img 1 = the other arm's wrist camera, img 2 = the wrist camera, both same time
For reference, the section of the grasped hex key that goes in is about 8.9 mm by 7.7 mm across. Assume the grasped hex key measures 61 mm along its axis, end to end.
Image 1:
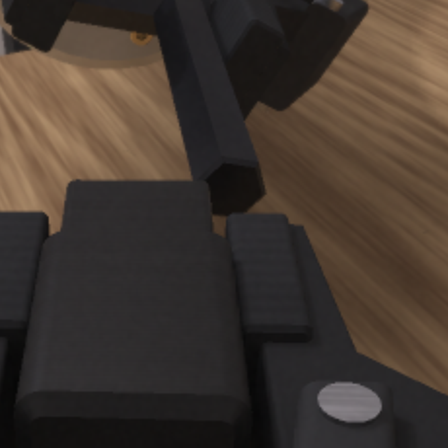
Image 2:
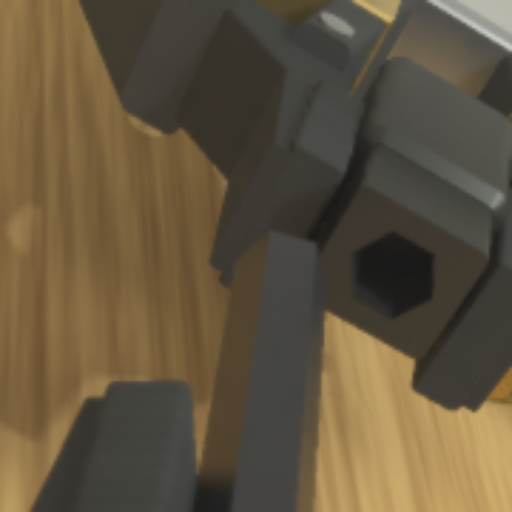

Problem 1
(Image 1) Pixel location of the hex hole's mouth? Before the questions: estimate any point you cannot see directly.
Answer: (136, 237)

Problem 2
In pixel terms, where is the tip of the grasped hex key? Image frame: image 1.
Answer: (230, 190)

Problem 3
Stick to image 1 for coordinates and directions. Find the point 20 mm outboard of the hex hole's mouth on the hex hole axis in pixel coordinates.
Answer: (138, 155)

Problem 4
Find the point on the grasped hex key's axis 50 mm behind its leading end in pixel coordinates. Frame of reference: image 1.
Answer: (181, 26)

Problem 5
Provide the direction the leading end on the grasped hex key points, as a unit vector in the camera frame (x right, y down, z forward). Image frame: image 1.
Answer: [0.02, 0.68, -0.73]

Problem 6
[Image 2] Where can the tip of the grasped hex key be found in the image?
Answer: (281, 272)

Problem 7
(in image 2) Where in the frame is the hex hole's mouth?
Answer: (392, 276)

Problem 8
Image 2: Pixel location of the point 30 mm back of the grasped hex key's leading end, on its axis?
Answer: (262, 438)

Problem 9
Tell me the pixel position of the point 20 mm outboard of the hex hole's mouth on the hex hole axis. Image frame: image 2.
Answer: (372, 370)

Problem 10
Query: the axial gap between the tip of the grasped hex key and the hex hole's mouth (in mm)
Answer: 11 mm

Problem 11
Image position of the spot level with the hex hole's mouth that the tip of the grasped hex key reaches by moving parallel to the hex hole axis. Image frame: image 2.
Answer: (298, 225)

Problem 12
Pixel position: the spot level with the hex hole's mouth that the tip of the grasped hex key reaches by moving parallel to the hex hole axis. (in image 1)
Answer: (237, 239)

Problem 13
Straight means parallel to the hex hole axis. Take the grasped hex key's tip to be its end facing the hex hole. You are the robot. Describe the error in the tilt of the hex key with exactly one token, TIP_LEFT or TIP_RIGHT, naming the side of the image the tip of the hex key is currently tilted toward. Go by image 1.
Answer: TIP_RIGHT

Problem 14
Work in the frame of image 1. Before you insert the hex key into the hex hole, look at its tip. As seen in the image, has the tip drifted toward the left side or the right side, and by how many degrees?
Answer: The right side, 5.0 degrees

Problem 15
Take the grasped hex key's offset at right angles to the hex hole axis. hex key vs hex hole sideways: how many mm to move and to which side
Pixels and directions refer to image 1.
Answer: 11 mm, left

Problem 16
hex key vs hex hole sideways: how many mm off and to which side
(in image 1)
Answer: 11 mm, right

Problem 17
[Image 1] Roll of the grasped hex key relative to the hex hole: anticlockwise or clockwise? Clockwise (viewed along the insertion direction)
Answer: Anticlockwise

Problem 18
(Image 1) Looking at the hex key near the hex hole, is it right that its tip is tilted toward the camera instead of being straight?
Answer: No

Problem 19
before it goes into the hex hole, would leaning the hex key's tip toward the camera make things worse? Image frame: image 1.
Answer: no

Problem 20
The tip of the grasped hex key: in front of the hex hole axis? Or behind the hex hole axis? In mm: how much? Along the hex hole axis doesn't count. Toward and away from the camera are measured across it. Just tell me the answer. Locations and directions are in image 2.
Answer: In front, 3 mm

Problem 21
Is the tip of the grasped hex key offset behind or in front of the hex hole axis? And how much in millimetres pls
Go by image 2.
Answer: In front, 3 mm
